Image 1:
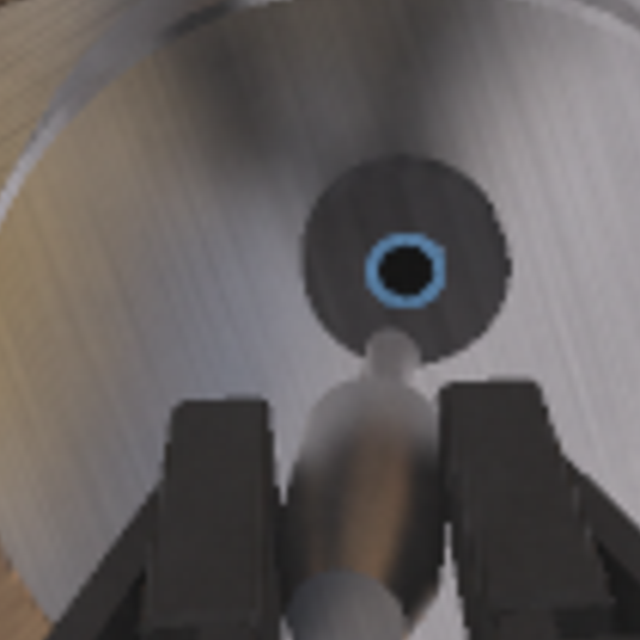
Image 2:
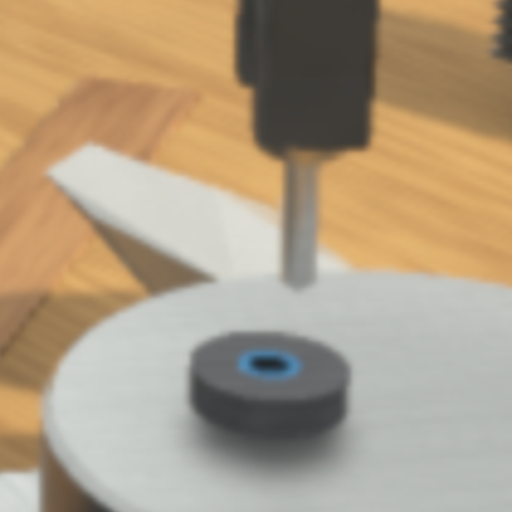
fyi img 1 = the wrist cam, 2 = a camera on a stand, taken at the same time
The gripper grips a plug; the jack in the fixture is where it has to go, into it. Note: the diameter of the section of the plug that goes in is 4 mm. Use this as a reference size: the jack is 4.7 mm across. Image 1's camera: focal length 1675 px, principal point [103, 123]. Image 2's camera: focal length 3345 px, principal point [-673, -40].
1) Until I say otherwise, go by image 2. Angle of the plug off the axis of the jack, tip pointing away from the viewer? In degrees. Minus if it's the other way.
7
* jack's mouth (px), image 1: [406, 270]
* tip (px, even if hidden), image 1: [391, 349]
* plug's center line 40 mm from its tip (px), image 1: [347, 611]
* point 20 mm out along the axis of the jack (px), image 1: [424, 366]
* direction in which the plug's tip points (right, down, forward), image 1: [0.22, -0.24, 0.94]
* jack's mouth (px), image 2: [269, 364]
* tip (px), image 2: [297, 282]
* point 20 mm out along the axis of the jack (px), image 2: [278, 201]
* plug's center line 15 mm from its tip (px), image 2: [301, 165]
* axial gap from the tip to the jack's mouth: 11 mm
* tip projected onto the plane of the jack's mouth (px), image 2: [292, 373]
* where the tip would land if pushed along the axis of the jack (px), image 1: [383, 298]
